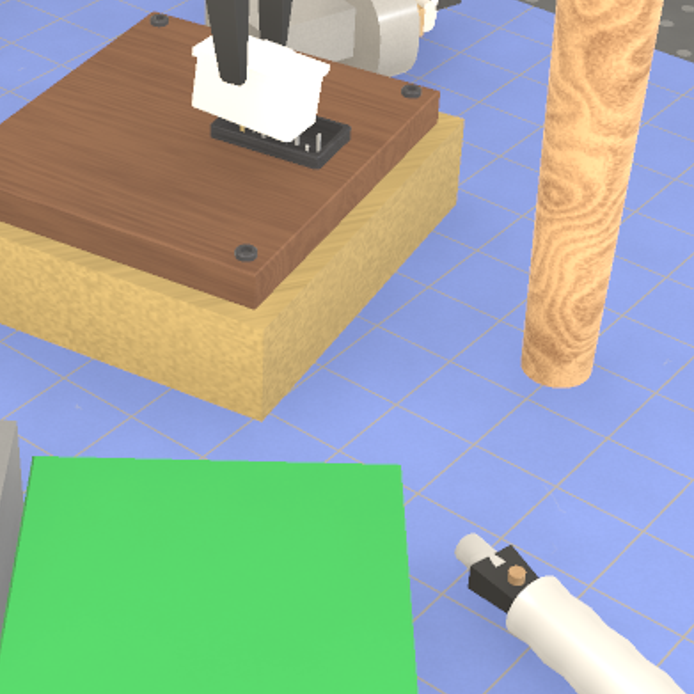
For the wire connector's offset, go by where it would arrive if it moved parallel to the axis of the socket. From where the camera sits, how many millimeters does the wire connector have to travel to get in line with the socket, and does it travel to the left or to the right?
6.6 mm, to the right

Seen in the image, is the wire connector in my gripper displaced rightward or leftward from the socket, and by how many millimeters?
Leftward, 6.6 mm

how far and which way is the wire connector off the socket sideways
6.6 mm left

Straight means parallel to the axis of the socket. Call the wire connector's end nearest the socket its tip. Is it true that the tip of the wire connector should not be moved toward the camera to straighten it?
Yes

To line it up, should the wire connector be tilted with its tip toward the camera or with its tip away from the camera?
Tilt it 2° with its tip away from the camera.

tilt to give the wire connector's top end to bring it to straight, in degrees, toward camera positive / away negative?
+2°

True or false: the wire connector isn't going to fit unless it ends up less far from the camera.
False

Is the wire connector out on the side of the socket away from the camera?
No

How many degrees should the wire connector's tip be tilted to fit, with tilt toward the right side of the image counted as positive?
6°

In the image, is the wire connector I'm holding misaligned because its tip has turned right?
No
